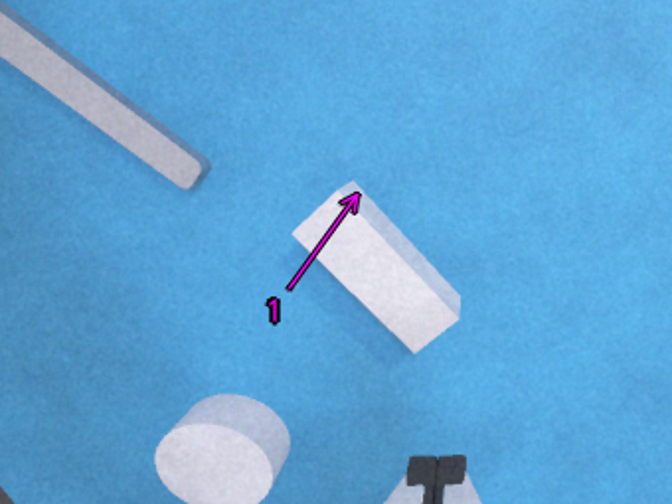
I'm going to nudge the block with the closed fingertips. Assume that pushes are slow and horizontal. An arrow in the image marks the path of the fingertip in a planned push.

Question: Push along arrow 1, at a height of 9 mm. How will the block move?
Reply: It slides, and turns clockwise by about 40° (seen from above).
